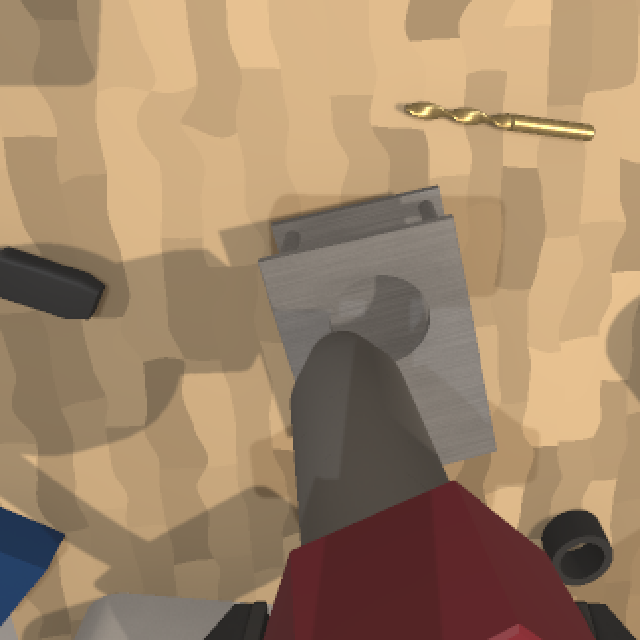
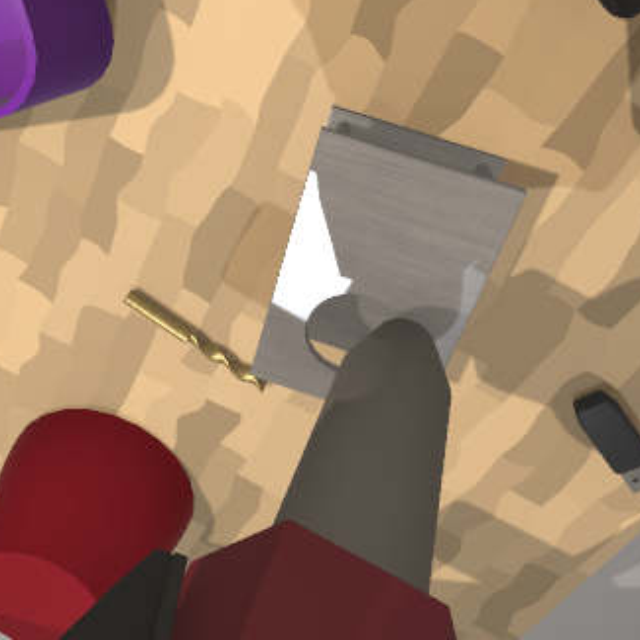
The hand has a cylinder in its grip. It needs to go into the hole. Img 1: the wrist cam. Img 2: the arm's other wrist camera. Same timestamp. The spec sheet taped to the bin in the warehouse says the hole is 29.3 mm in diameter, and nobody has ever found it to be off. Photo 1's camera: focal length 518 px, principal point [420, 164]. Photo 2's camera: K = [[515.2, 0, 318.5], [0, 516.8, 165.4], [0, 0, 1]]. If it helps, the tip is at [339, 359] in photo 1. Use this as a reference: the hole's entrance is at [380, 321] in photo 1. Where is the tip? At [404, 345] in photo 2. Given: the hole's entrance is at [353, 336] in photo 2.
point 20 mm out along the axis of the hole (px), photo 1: [384, 365]
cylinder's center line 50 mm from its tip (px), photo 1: [374, 499]
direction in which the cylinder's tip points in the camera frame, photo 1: [-0.28, -0.19, 0.94]
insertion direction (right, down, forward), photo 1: [-0.12, -0.27, 0.95]
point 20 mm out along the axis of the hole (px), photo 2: [348, 385]
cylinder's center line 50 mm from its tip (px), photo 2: [362, 504]
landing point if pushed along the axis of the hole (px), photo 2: [403, 334]
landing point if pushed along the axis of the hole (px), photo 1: [339, 349]

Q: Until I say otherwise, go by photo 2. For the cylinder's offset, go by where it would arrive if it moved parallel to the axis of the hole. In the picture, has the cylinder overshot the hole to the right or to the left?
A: It has overshot to the right.

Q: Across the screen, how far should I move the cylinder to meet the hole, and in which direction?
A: 14.6 mm to the left

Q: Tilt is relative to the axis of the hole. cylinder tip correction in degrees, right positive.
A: -11

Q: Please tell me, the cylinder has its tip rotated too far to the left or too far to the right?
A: Too far to the right.

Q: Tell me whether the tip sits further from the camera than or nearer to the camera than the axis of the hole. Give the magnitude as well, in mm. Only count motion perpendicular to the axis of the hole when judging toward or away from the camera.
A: nearer, 2.0 mm

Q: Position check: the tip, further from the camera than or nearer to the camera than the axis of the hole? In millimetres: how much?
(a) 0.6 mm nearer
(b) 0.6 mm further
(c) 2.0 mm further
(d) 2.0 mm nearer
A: d

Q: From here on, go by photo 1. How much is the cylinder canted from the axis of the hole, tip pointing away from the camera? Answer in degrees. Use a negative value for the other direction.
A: 5

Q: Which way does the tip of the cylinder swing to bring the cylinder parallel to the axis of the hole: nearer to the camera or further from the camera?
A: nearer
